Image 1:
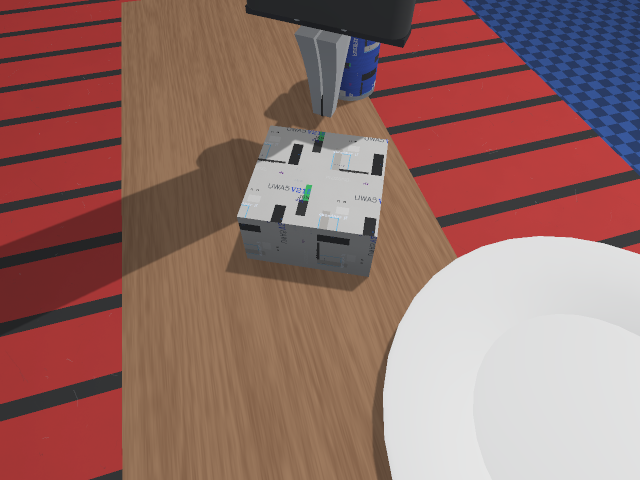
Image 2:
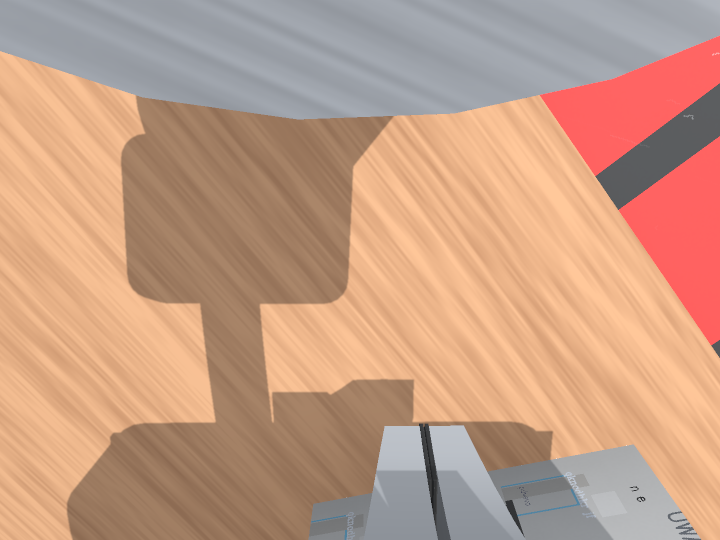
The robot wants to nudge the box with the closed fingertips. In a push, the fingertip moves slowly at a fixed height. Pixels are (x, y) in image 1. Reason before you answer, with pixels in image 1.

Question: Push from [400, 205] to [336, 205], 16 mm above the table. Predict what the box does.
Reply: Center of mass: [318, 198]
Looking along the push, its line passes 1 mm right of the center of mass.
That leaves almost no lever to turn it.
Answer: It slides along with almost no turn.
